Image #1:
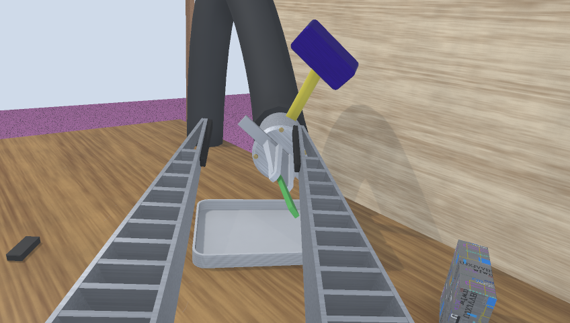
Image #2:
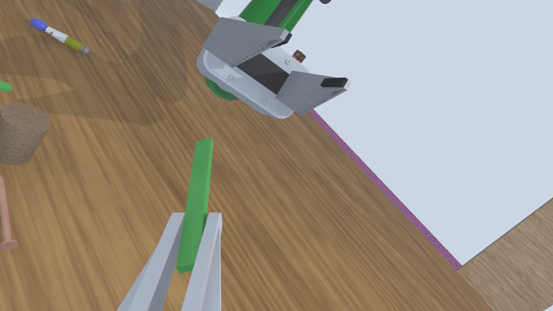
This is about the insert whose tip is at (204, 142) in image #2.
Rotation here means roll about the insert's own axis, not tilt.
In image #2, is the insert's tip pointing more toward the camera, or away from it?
away

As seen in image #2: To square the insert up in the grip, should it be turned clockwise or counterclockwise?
clockwise

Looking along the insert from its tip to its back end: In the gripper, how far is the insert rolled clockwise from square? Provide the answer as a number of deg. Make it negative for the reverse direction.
12

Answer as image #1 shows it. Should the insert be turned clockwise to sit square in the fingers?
no
